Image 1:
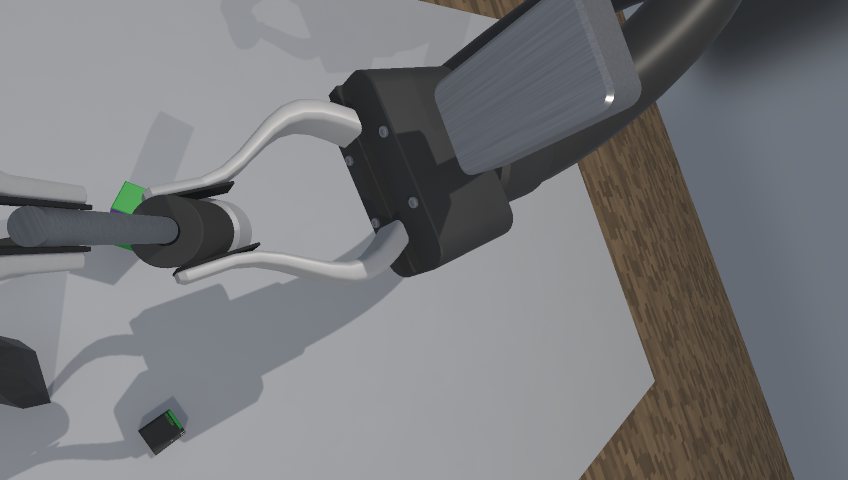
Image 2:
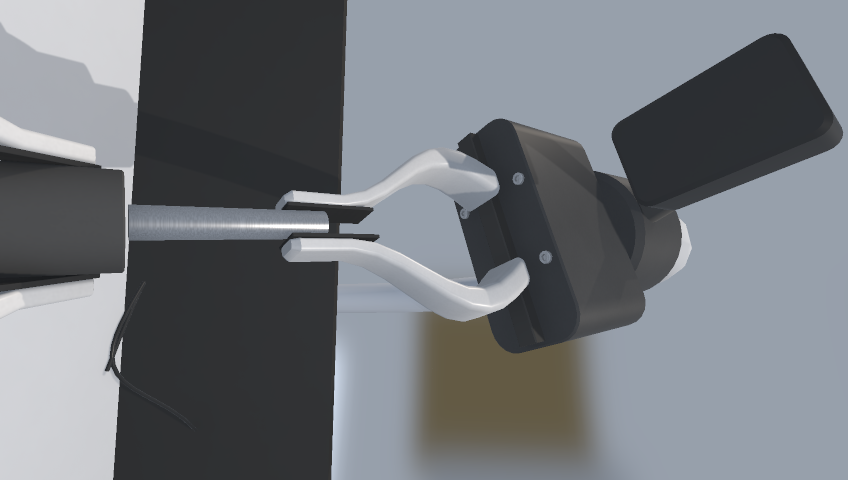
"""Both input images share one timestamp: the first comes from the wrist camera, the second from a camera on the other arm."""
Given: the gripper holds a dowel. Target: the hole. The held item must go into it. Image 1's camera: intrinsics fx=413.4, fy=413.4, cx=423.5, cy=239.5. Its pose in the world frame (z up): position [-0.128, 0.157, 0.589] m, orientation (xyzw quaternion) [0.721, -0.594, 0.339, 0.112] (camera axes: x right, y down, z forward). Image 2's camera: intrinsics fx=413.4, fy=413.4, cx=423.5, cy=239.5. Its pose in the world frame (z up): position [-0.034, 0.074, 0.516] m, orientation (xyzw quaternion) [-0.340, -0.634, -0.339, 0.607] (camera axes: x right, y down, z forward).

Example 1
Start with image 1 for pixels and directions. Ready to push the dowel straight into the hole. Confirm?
Yes. It's lined up and straight, so slide it straight in.
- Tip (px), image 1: (164, 230)
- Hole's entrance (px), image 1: (165, 231)
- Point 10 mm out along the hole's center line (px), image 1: (144, 230)
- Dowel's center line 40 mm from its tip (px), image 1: (55, 227)
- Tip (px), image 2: (128, 222)
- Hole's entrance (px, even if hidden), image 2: (123, 221)
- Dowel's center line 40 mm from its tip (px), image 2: (302, 224)
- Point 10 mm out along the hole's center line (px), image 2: (175, 222)
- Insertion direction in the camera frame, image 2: [-0.80, 0.01, -0.60]
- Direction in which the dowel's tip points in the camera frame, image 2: [-0.80, 0.01, -0.60]
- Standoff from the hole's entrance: 0.8 mm
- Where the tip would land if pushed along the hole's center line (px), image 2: (124, 222)
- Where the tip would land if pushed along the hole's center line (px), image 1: (166, 230)
